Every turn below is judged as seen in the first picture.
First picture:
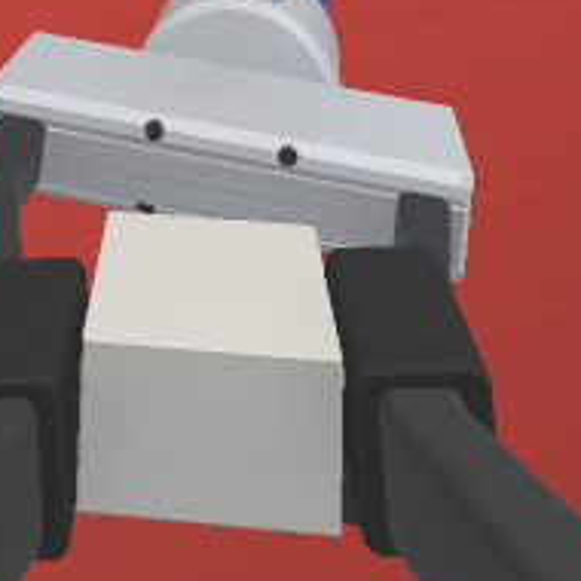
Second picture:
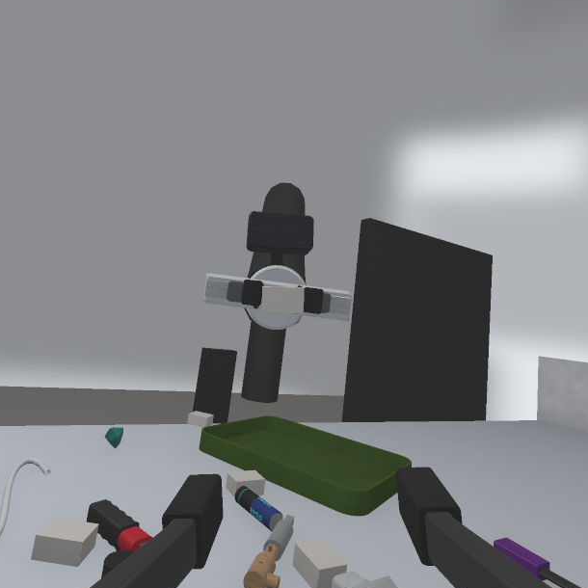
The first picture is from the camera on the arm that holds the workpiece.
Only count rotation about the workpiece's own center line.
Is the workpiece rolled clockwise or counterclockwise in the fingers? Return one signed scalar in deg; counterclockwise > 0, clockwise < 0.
-6.0
